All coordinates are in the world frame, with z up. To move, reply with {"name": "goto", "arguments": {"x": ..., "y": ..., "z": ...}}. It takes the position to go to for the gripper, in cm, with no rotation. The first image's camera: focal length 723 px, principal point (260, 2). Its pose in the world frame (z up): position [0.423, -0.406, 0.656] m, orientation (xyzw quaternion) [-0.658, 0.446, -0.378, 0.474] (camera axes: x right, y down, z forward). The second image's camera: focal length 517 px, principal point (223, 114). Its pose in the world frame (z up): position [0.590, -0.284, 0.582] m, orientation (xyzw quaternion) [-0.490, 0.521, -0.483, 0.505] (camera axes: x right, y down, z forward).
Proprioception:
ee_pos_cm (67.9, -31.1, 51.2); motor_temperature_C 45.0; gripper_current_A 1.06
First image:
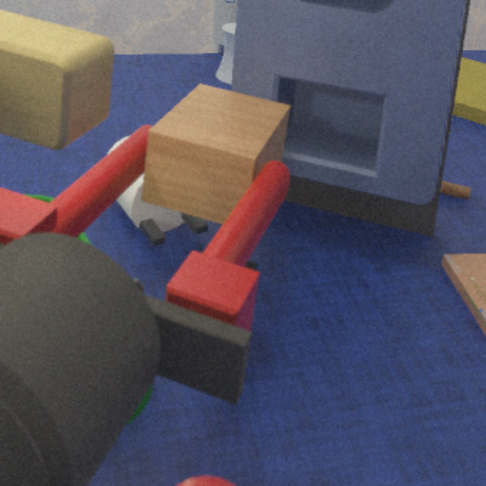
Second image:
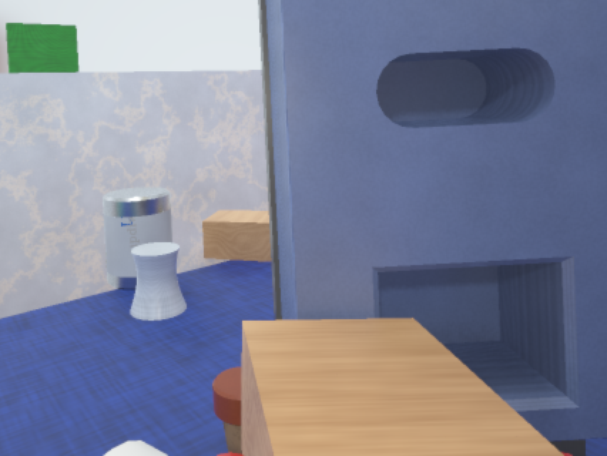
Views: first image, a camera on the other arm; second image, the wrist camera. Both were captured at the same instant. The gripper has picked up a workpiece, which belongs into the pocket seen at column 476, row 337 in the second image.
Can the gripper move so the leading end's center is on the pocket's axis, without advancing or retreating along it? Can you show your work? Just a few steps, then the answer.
Now at (67.9, -31.1, 51.2)
Move by (0.0, -4.0, 0.8)
x: 67.9 + 0.0 = 67.9
y: -31.1 - 4.0 = -35.1
z: 51.2 + 0.8 = 52.0
=> {"name": "goto", "arguments": {"x": 67.9, "y": -35.1, "z": 52.0}}
